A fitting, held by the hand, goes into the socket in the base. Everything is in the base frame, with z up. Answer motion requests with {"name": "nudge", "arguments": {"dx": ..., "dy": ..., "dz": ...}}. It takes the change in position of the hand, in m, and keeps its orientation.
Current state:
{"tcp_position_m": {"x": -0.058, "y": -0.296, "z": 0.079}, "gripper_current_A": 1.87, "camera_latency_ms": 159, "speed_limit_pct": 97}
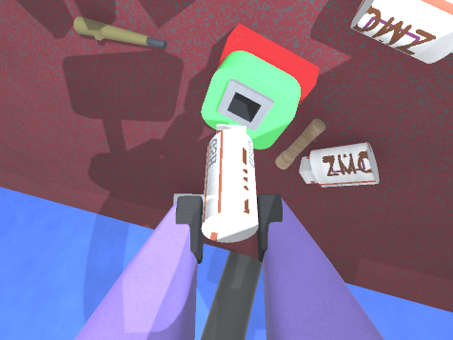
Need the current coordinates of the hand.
{"x": -0.058, "y": -0.296, "z": 0.079}
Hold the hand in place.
{"name": "nudge", "arguments": {"dx": 0.000, "dy": 0.000, "dz": 0.000}}
